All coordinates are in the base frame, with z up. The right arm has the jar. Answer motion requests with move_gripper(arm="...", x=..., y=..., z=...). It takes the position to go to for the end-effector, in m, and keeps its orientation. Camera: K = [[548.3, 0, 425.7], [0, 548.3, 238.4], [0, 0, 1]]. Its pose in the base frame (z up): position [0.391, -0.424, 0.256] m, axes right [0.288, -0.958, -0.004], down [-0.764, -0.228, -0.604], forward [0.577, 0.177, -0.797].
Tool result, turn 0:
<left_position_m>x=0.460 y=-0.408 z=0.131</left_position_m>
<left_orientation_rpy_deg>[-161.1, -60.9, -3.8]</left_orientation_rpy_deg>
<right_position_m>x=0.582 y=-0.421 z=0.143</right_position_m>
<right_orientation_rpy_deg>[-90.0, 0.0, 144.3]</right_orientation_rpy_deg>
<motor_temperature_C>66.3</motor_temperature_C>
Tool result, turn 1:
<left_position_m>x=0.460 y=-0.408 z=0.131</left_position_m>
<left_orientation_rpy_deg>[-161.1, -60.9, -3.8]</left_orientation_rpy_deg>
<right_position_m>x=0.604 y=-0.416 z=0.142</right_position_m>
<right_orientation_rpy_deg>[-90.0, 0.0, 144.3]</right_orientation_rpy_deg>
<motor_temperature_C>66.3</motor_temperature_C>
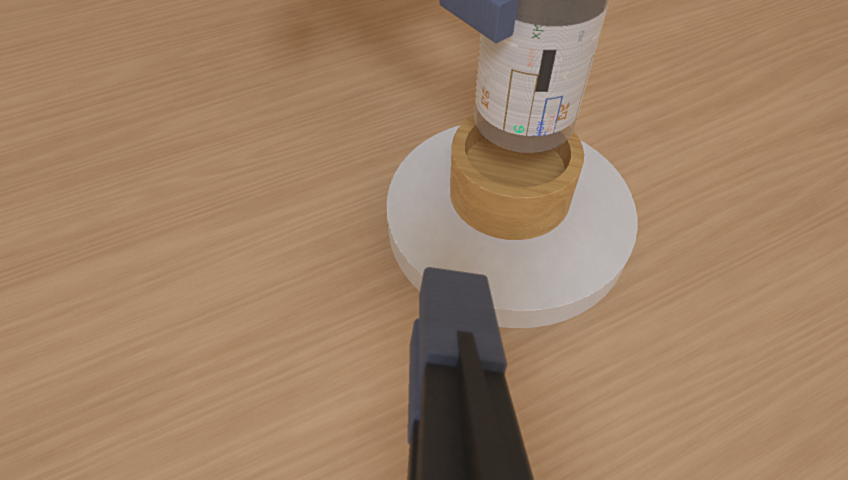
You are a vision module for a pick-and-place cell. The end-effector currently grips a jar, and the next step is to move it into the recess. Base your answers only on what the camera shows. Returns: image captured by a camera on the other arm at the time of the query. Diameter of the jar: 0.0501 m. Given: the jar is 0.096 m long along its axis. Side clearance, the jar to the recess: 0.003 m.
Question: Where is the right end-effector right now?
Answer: x=0.604 y=-0.416 z=0.142
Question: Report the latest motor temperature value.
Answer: 66.3 C
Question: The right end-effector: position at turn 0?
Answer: x=0.582 y=-0.421 z=0.143
